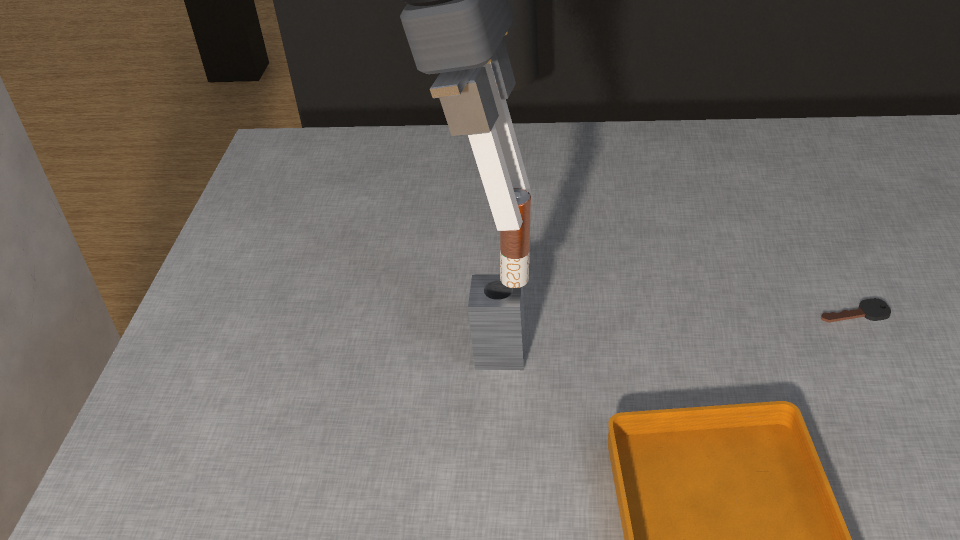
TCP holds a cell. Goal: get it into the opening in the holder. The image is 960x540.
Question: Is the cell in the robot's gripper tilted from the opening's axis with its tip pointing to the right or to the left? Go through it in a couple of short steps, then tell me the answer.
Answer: Tip at (514, 279)
50 mm back along its center line: (515, 216)
If it were straight, that would be at (510, 216)
The difference has a component of 4.8 px to the right
At about 1.66 px/mm, that's 4.8 / 1.66 = 2.9 mm
Its rear end leans asin(2.9 / 50) = 3° that way, so its tip points to the left
Answer: left
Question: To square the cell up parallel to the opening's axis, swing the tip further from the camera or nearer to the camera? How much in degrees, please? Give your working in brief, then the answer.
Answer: If it were straight, the cell would be seen about 50° from end-on
It's seen about 49° from end-on
Its rear end leans 50 - 49 = 1° nearer to the camera, so its tip points further from the camera
Answer: 1 degree nearer
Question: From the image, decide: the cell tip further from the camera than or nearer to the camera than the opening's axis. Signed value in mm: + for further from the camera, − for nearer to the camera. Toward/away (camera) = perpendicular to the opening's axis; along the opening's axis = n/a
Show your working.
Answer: Tip at (514, 279), opening at (498, 289)
Gap along the axis ≈ 5.9 mm
Pushed straight in, it lands at (514, 286)
Its miss has a component of 2.6 px further from the camera
Scale that way ≈ 1.02 px/mm
Offset = 2.6 / 1.02 = 2.5 mm
Answer: 2.5
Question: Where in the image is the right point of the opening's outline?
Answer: (513, 288)
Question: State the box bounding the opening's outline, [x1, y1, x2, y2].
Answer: [483, 280, 513, 299]
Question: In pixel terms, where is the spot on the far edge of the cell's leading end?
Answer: (513, 269)
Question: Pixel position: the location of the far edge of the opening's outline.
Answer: (497, 280)
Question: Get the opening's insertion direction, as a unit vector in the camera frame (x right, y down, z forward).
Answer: [0.07, 0.77, 0.64]
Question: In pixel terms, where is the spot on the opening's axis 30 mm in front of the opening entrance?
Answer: (495, 253)
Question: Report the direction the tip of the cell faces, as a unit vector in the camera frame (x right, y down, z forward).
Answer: [0.02, 0.76, 0.65]
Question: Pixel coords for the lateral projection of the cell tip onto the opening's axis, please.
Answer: (497, 282)
